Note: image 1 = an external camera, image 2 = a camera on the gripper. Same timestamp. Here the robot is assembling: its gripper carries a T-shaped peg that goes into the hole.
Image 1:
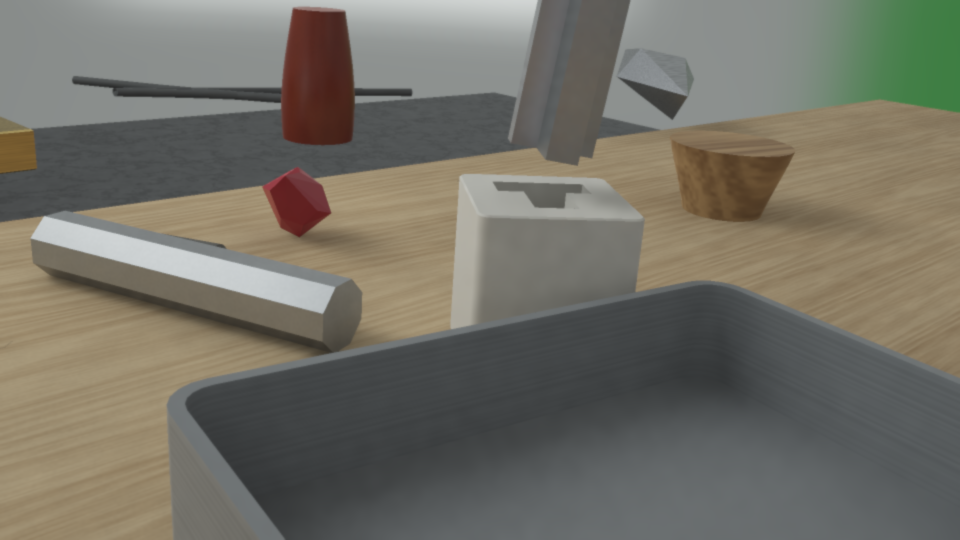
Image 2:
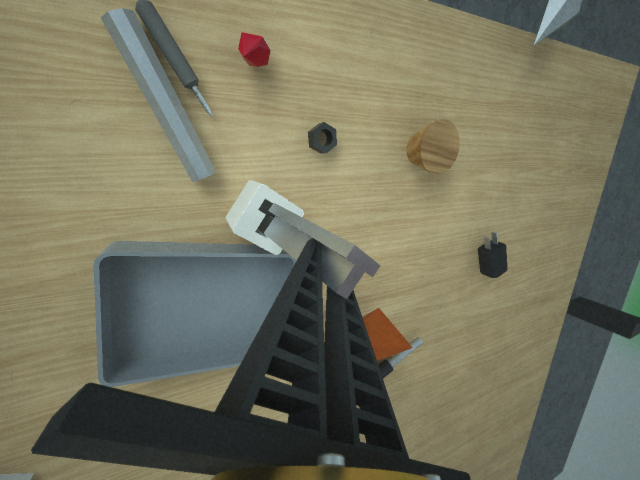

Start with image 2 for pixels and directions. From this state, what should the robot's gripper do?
Tilt the T-shaped peg's rear end 6.8° left and 4.0° up in the image, pivoting on its tip. Roll it 3.1° counterclockwise, as seen from its rear end. Shift the T-shaped peg 2 mm left. Then slide it straight in.
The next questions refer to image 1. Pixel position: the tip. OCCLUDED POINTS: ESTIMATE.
(554, 154)
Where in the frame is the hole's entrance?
(547, 194)
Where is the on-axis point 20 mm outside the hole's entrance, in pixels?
(555, 103)
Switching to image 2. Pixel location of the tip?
(276, 223)
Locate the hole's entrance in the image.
(270, 221)
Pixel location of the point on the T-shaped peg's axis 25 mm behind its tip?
(294, 235)
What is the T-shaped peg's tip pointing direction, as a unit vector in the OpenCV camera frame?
[-0.52, -0.31, 0.79]
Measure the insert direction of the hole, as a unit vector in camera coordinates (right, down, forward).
[-0.42, -0.26, 0.87]
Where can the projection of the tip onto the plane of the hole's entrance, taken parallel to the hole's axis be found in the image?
(272, 220)
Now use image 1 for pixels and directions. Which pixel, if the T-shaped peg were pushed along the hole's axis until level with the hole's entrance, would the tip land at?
(550, 193)
